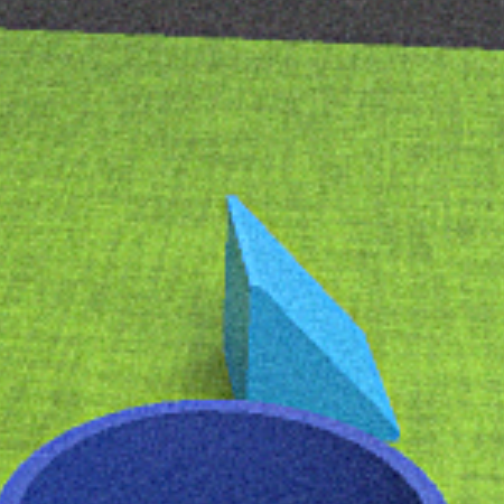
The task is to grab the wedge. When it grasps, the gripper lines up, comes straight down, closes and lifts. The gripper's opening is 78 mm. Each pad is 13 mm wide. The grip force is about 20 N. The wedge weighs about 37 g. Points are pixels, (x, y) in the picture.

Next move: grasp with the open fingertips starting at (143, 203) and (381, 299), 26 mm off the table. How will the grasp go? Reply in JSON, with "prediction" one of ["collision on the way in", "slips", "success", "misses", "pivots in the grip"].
{"prediction": "slips"}
